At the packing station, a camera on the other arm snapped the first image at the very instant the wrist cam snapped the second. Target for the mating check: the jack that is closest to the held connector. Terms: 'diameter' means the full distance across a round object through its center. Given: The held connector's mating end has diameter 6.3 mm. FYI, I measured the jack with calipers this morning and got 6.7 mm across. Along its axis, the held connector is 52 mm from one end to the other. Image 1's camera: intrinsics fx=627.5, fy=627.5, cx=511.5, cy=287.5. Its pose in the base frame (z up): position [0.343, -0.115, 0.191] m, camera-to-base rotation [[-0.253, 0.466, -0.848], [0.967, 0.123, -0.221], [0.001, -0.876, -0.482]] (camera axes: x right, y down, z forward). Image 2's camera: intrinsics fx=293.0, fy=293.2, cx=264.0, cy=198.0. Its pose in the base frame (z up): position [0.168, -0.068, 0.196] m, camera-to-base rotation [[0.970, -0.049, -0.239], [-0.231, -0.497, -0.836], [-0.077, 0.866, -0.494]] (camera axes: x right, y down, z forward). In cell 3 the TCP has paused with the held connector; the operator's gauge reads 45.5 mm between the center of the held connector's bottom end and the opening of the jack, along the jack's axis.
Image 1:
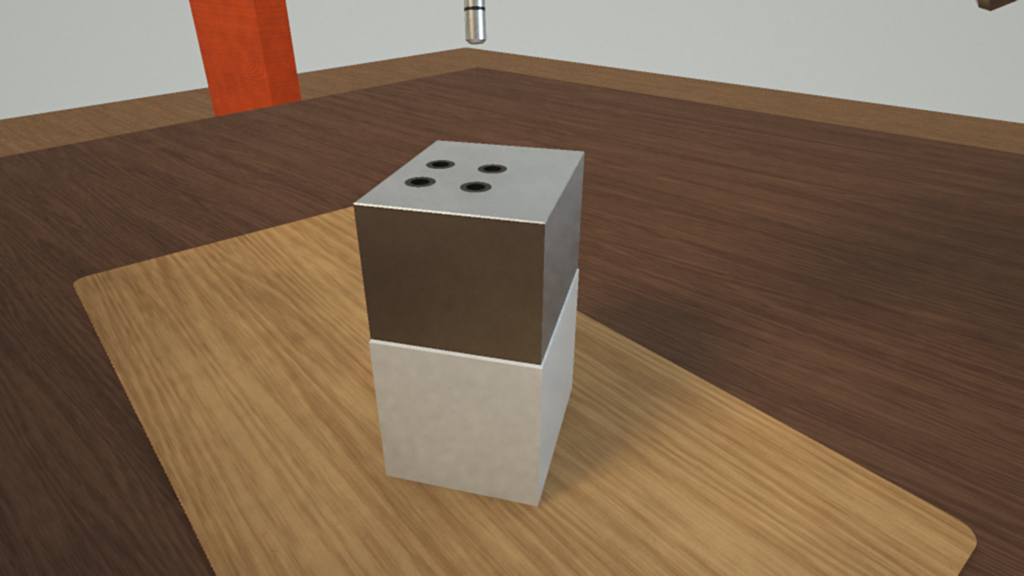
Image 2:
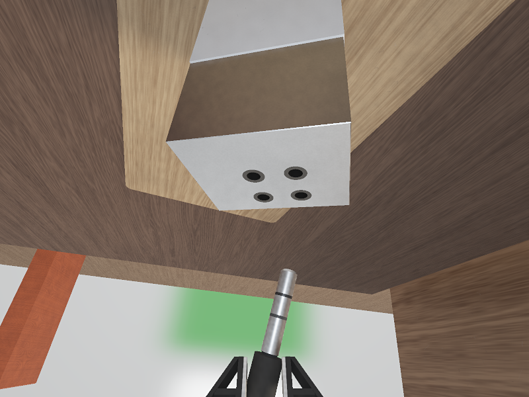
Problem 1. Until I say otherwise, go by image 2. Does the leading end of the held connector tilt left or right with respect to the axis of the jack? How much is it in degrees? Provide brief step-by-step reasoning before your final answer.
Leading end at (289, 270)
30 mm back along its center line: (268, 355)
If it were straight, that would be at (286, 359)
The difference has a component of 18.0 px left
At about 2.97 px/mm, that's 18.0 / 2.97 = 6.1 mm
Its back end leans asin(6.1 / 30) = 12° that way, so its leading end points right
So: 12 degrees right
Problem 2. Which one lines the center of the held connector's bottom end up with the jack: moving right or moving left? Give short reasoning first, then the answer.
Leading end at (289, 270), jack at (295, 173)
Gap along the axis ≈ 45.5 mm
Pushed straight in, it lands at (293, 172)
Its miss has a component of 2.5 px left
Scale that way ≈ 2.19 px/mm
Offset = 2.5 / 2.19 = 1.1 mm
So: Right
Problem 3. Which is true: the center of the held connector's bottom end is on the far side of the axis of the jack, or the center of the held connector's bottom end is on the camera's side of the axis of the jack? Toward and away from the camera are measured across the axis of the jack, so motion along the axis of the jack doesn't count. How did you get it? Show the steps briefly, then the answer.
Image 2: leading end at (289, 270), jack at (295, 173)
Image 1: leading end at (476, 43), jack at (475, 187)
Let g be the gap along the axis, d the offset away from image 2's camera, and s the offset to the right in image 2
s ≈ -1.1 mm
In image 2 it looks 36.9 mm out along the axis: 0.82 g + 0.57 d = 36.9
In image 1 it looks 1.3 mm across the axis (right is positive): -0.89 d - 0.46 s = 1.3
Solving: g = 45.6 mm, d = -0.9 mm
So: Camera's side
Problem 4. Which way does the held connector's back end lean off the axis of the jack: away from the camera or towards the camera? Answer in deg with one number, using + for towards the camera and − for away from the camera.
-7
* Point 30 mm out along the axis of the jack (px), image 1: (473, 96)
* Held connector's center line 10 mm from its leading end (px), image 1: (474, 7)
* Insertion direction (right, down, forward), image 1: [0.00, 0.88, 0.48]
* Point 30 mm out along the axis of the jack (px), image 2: (293, 233)
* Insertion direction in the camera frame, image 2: [0.08, -0.87, 0.49]
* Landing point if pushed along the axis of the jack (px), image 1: (479, 186)
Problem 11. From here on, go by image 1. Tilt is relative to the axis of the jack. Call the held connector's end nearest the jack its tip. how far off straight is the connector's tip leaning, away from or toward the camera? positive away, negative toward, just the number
-14°
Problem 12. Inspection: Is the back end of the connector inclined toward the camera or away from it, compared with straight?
The back end is inclined 14° away from the camera.
